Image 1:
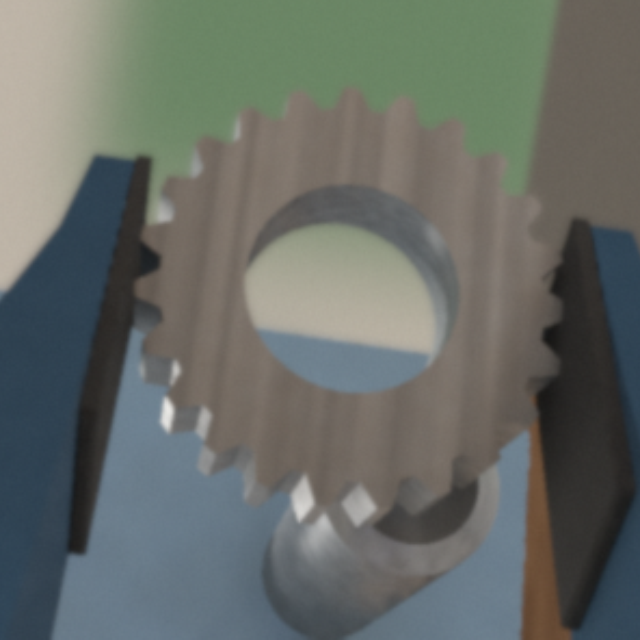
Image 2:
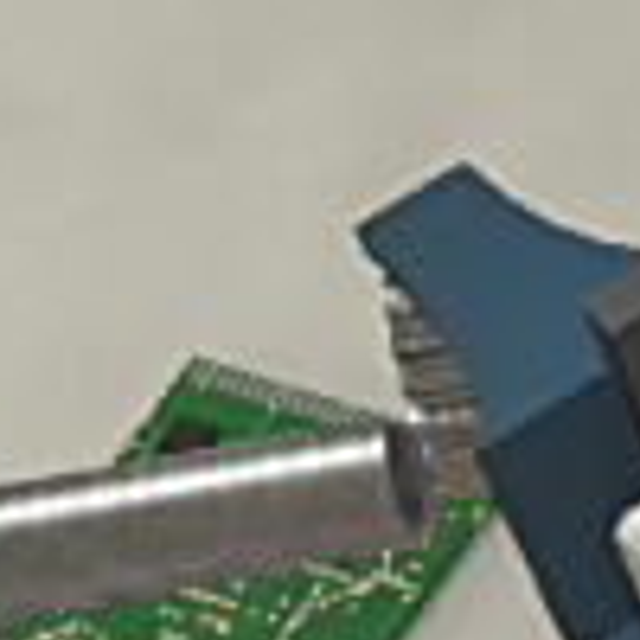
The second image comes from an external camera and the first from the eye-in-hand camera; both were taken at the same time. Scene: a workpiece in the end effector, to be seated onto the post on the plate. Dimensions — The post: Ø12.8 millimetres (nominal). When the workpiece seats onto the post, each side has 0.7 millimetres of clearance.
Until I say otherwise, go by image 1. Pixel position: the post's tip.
[413, 476]

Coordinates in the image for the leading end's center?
[335, 319]

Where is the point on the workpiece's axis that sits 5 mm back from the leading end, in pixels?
[345, 299]

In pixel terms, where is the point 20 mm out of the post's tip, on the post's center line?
[475, 409]

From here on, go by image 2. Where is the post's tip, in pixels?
[424, 478]

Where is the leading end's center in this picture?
[423, 353]

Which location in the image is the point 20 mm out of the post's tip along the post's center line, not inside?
[630, 440]

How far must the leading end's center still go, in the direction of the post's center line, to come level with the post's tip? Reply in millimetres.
2.4 mm

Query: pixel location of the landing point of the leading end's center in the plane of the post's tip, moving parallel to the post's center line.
[398, 357]

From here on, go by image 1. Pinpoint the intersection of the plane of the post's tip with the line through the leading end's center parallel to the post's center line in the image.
[331, 329]

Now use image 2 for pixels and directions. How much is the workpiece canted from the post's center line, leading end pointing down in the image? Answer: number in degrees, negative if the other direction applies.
-1

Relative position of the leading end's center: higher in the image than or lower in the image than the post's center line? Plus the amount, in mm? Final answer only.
higher, 11.6 mm

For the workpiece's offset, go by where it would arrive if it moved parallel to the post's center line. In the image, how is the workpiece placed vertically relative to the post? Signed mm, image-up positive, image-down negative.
+11.6 mm

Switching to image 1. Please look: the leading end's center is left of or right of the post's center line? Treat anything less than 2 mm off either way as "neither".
left

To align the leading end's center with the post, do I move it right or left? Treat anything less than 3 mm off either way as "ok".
right
